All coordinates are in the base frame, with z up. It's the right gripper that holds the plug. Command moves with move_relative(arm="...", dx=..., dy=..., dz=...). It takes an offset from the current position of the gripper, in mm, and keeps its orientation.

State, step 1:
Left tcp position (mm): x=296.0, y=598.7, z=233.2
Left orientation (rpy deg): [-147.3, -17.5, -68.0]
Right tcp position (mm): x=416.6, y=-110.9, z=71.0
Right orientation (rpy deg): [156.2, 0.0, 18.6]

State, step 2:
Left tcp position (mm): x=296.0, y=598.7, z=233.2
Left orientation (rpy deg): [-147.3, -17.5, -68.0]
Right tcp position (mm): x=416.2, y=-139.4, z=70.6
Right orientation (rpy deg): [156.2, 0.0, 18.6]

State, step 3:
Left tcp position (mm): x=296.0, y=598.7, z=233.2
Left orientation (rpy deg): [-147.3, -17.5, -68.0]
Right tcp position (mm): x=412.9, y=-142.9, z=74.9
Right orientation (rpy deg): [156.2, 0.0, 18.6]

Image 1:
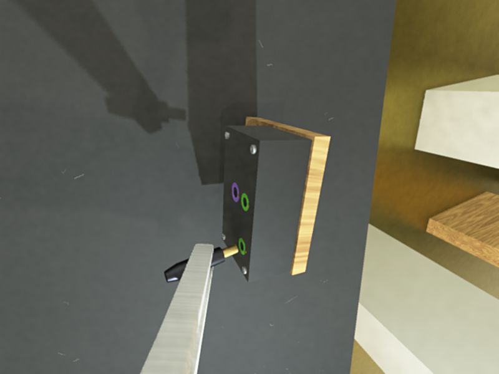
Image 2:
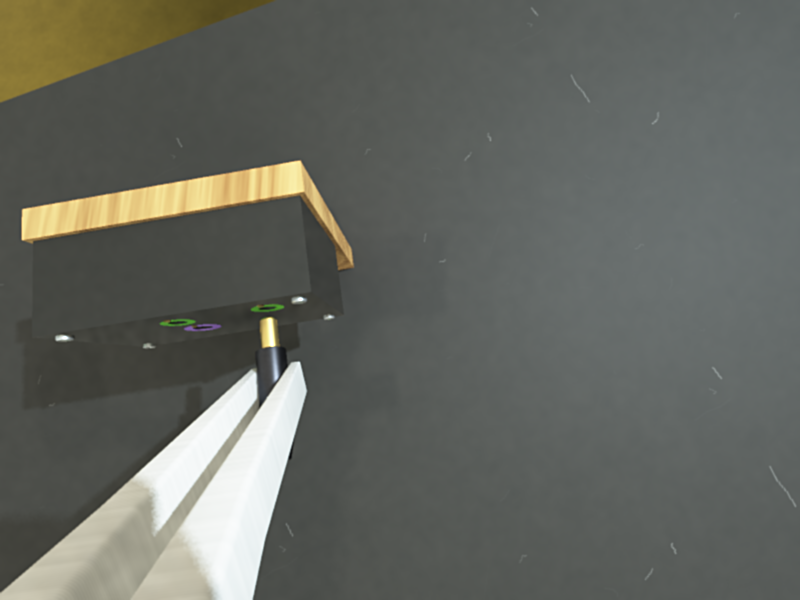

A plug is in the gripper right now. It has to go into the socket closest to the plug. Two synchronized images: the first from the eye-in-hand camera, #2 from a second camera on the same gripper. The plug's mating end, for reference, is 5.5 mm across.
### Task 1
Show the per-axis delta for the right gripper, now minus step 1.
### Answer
x=-3.7, y=-32.0, z=3.9
